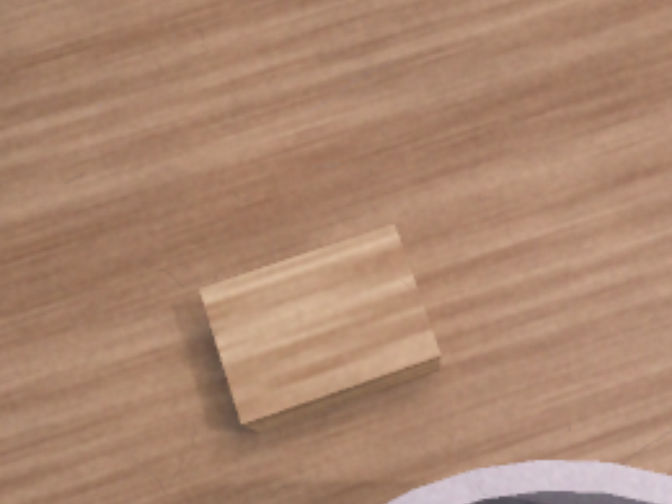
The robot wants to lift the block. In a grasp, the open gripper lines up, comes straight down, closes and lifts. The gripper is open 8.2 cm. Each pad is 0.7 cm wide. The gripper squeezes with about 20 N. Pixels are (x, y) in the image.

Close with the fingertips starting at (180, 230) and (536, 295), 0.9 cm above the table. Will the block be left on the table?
Yes.
